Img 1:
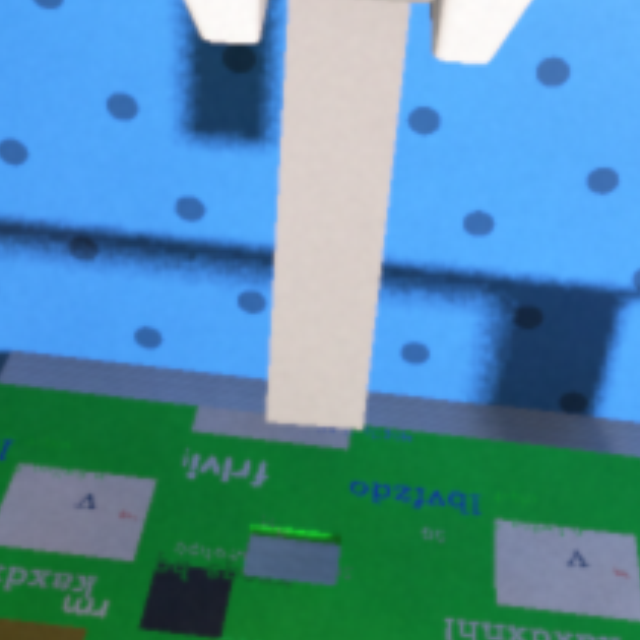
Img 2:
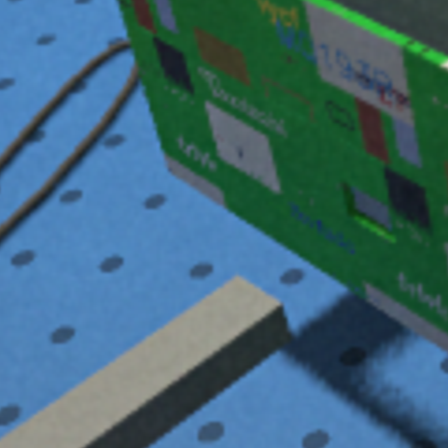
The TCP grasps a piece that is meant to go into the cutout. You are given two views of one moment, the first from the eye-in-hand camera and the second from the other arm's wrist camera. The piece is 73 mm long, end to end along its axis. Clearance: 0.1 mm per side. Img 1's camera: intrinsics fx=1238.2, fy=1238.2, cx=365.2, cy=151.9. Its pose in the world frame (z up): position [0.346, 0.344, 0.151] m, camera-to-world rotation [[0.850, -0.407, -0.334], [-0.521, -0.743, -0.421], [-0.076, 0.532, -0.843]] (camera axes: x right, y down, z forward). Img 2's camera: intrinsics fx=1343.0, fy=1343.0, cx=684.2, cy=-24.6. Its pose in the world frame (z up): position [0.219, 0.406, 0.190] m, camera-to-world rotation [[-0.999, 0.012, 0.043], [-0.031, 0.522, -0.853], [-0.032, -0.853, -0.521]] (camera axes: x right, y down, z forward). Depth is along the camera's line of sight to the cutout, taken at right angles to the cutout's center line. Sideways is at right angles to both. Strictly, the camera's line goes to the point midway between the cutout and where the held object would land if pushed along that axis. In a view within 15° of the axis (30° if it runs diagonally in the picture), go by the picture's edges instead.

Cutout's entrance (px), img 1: (292, 554)
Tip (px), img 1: (316, 402)
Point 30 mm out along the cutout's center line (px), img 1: (307, 352)
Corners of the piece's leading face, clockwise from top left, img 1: (271, 377), (364, 384), (362, 429), (265, 421)
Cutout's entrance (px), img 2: (367, 211)
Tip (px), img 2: (265, 306)
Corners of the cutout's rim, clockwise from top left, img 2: (340, 179), (387, 207), (394, 243), (348, 215)
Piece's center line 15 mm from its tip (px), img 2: (172, 373)
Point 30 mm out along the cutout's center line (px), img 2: (192, 334)
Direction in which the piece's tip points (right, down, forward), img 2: [0.61, -0.43, 0.66]
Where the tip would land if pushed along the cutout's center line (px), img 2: (368, 233)
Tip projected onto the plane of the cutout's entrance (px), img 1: (306, 521)
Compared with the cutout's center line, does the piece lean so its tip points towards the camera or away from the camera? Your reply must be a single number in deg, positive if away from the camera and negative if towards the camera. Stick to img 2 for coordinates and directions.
0
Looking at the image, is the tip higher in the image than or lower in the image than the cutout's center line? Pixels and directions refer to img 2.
Lower
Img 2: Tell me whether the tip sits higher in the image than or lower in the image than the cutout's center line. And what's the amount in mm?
2.7 mm lower
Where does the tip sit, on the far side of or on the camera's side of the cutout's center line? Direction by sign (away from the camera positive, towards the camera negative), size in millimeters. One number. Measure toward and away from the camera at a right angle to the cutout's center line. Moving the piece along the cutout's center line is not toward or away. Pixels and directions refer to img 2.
4.1
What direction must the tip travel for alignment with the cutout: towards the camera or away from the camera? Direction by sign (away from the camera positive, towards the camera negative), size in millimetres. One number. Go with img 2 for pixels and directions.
-4.1
